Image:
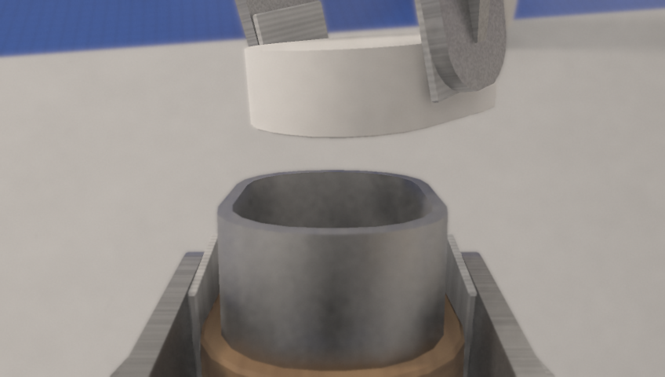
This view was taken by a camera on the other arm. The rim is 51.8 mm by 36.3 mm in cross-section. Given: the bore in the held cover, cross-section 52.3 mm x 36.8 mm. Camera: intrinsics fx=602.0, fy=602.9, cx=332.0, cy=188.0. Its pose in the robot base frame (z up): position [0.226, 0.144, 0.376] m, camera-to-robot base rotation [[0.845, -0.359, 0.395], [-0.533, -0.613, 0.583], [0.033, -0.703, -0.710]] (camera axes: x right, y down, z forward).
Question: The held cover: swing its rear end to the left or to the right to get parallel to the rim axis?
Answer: Right
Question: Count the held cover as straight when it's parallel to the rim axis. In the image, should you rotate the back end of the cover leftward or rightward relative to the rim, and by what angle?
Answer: Rightward, 3°
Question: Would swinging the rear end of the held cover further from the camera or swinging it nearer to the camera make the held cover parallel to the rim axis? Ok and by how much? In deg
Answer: 5° further
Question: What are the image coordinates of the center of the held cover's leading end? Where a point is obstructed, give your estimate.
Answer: (377, 111)
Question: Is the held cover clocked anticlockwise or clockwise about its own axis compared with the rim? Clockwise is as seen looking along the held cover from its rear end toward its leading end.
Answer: Clockwise
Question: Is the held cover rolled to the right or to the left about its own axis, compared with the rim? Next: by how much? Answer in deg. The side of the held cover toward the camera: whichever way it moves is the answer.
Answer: 44° left
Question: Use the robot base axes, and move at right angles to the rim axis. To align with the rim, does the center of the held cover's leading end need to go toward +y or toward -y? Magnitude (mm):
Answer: 11 mm -y
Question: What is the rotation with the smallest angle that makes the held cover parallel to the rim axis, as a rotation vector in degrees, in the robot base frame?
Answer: [-3, 5, -2]
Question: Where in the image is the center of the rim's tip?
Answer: (332, 194)
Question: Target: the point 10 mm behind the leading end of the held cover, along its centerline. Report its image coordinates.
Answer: (376, 62)
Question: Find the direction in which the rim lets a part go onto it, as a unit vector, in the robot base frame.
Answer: [-0.28, -0.49, -0.83]
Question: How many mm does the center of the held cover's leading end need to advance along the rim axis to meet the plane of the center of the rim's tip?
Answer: 13 mm
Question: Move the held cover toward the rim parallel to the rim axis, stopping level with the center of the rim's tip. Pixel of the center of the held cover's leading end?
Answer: (376, 171)
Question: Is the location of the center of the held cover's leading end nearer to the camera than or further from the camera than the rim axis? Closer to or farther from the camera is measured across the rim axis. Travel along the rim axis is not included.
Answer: Further
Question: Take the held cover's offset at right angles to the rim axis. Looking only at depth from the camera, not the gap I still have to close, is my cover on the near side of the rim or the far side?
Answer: It's on the far side.
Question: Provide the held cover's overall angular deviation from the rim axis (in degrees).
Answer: 6
